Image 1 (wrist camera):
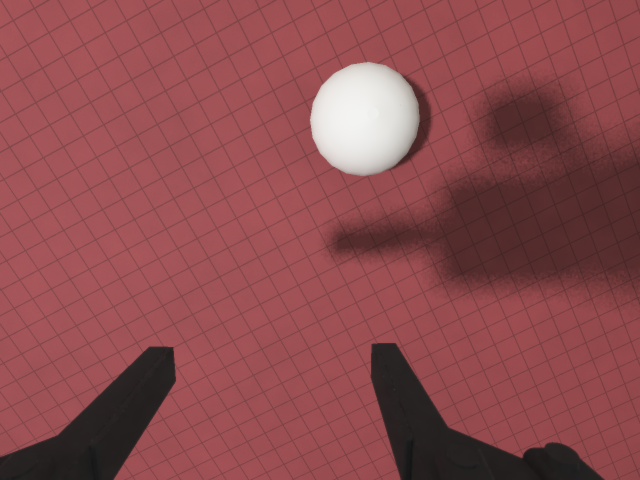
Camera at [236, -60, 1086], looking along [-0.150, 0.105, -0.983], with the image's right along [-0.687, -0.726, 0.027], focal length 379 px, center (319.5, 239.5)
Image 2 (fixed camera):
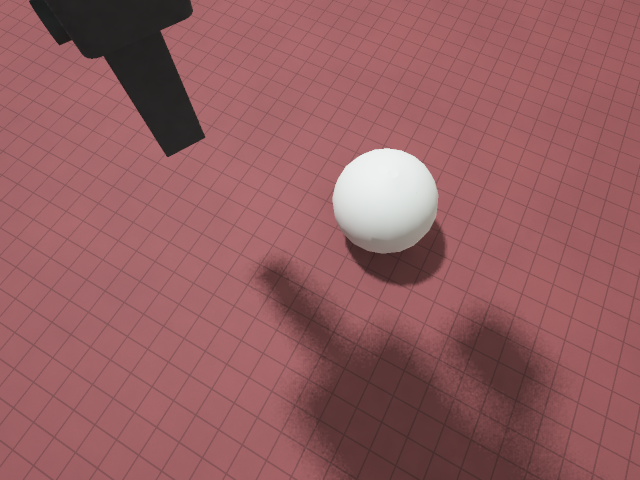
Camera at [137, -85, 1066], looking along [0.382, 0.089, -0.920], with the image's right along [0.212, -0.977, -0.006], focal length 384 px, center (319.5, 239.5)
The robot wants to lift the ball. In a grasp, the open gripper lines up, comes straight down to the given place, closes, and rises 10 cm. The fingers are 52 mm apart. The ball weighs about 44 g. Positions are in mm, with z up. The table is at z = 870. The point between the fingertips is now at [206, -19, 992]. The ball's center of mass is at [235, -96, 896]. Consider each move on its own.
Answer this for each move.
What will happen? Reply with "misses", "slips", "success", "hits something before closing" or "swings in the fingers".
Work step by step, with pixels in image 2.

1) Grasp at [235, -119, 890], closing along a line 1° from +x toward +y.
Open fingertips: [423, 262] and [432, 172]
Their height above the table: 20 mm
Way in: clear.
The fingers overlap it by 23 mm from their tips.
They meet a corner or a slope.
That's too steep for friction to hold.
Answer: slips

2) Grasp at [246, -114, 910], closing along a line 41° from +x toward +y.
Open fingertips: [399, 134] and [462, 216]
Their height above the table: 40 mm
Way in: clear.
The fingers overlap it by 6 mm from their tips.
They meet a corner or a slope.
That's too steep for friction to hold.
Answer: slips
